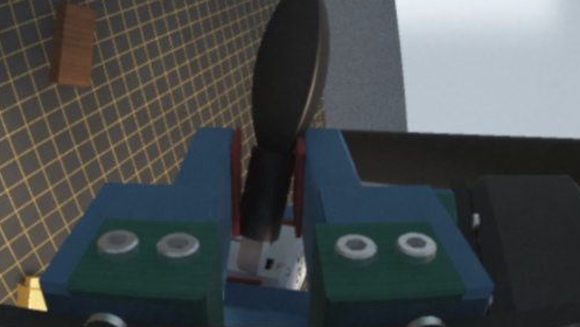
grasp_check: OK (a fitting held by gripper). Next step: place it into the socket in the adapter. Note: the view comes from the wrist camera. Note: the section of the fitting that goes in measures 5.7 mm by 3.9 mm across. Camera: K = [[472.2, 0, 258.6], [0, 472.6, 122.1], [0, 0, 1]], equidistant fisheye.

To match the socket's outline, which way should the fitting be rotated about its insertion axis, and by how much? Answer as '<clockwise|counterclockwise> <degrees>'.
counterclockwise 12

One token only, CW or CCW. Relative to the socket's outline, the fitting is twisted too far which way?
CW

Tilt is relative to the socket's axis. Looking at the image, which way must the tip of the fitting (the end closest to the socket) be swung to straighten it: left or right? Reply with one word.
right

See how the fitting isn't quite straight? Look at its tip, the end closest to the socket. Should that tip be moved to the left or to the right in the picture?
Right

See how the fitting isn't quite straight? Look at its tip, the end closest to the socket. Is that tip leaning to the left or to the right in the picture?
Left

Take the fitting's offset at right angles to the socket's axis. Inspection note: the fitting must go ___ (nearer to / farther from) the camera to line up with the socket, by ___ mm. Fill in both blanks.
Farther from, 7 mm

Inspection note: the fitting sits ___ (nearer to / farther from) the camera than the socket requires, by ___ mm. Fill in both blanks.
Nearer to, 7 mm

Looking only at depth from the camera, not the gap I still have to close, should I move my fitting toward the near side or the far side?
Toward the far side.

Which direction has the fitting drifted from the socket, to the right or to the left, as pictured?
It has drifted to the left.

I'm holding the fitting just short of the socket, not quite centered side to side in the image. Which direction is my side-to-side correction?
Rightward.

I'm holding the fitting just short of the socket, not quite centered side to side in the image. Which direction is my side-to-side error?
Leftward.

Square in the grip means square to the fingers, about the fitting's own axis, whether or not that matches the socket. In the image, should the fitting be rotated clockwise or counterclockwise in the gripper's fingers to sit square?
counterclockwise

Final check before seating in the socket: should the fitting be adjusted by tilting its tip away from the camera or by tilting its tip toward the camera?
It should be adjusted by tilting its tip 15° away from the camera.
